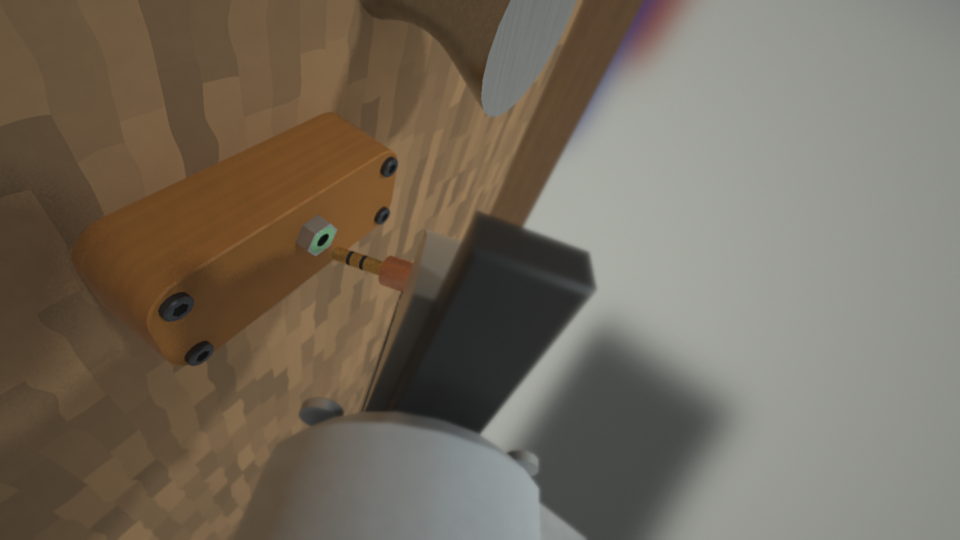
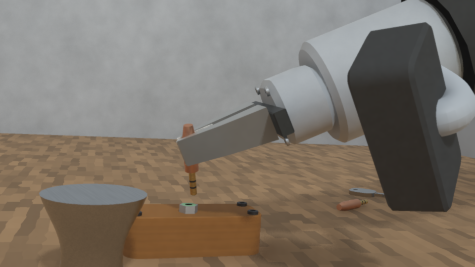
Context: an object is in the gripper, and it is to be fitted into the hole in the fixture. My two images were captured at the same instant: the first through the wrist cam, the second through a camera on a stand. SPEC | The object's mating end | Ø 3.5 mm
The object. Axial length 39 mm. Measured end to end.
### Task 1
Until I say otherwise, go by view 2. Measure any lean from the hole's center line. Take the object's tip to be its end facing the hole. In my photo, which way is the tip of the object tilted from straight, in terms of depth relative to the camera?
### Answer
Away from the camera
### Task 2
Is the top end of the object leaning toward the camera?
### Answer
Yes
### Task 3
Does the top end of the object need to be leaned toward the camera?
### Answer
No
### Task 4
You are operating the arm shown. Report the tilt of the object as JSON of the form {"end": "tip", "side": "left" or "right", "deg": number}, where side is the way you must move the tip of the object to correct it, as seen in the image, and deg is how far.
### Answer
{"end": "tip", "side": "left", "deg": 7.0}
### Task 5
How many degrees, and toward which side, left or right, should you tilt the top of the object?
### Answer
7.0 degrees, right
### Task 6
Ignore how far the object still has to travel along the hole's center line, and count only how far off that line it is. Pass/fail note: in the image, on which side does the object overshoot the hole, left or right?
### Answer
Right
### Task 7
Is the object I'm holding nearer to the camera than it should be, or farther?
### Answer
It's nearer than it should be.
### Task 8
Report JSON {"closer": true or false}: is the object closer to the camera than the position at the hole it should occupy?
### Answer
{"closer": true}
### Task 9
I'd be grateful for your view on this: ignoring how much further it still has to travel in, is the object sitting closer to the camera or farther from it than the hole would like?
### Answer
closer
